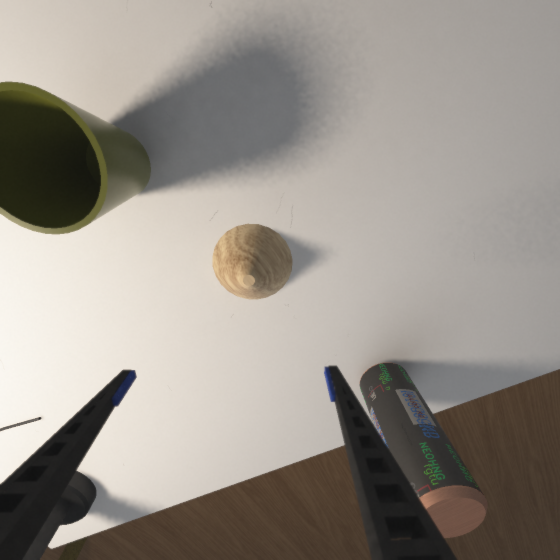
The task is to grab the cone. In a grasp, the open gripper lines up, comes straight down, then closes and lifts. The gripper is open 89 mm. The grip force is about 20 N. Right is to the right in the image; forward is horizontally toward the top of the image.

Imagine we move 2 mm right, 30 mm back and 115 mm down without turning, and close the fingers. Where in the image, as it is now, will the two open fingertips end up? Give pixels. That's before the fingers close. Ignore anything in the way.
(202, 311) and (303, 309)

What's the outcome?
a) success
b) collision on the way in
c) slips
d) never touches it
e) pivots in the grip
d

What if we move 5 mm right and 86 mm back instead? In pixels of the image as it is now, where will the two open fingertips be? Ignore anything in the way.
(172, 490) and (323, 486)

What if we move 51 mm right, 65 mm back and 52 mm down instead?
(256, 395) and (377, 392)

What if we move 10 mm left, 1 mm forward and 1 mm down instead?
(117, 369) and (304, 365)

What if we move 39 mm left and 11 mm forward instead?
(44, 355) and (240, 351)

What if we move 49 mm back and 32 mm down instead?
(173, 400) and (311, 397)

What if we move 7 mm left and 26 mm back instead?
(131, 414) and (307, 410)

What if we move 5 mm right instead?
(147, 373) and (335, 369)

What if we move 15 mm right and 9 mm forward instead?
(165, 357) and (357, 353)
